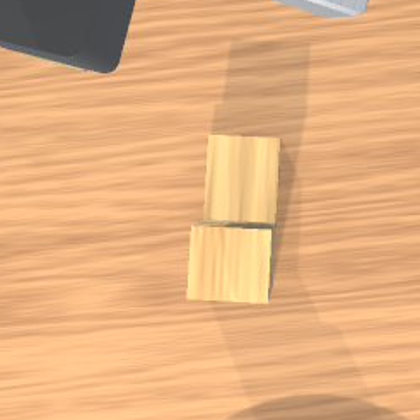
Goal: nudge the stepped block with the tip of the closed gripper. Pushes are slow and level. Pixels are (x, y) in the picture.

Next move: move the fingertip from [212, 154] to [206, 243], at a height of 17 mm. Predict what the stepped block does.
It slides, and turns counterclockwise by about 55° (seen from above).
